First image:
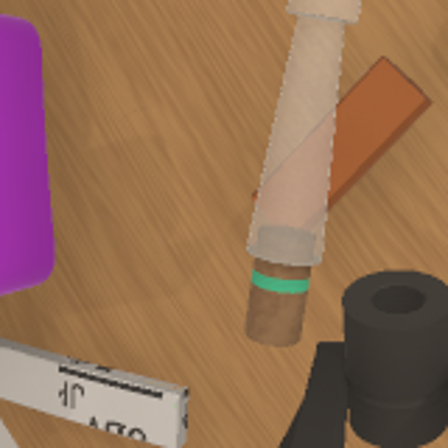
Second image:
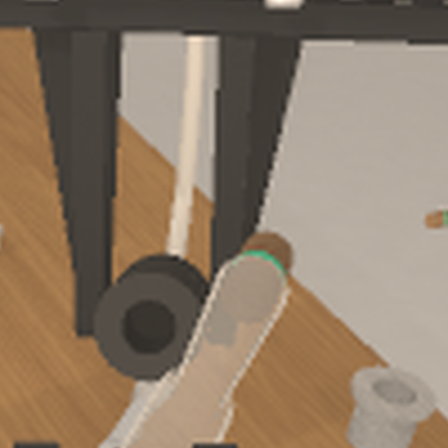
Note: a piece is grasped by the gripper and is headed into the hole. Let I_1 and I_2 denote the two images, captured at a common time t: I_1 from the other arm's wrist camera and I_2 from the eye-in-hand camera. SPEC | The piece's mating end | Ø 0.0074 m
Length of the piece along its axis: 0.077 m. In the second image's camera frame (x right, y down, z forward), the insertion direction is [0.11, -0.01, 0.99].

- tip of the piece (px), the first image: [272, 336]
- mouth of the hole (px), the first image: [398, 298]
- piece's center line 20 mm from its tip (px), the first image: [294, 187]
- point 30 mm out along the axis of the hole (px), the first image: [395, 97]
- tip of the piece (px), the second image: [268, 254]
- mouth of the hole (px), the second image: [149, 327]
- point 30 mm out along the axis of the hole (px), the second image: [125, 371]
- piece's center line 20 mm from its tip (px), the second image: [237, 317]
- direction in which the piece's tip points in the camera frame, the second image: [0.29, -0.29, 0.91]
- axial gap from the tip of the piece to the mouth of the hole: 1.3 mm
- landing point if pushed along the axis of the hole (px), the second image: [268, 253]
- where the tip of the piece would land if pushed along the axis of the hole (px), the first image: [273, 345]

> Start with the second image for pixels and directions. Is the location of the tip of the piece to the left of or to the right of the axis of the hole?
right

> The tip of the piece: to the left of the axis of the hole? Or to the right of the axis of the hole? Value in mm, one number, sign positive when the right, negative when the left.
16.8

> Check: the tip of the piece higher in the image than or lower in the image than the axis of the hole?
higher

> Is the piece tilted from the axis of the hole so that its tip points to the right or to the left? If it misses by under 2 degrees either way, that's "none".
right

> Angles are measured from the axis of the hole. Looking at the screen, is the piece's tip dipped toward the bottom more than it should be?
No

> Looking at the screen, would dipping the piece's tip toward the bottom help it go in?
Yes

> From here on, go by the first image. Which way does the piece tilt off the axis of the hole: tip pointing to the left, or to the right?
left

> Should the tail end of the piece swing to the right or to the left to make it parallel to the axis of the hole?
left

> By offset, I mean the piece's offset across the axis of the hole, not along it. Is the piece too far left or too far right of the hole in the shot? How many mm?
Left, 17.3 mm

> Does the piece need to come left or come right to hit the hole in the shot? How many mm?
Right, 17.3 mm

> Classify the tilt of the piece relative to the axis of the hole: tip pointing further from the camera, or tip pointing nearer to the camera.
nearer

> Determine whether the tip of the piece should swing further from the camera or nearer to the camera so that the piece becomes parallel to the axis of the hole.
further

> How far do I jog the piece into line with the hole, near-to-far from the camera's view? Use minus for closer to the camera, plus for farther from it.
+9.9 mm
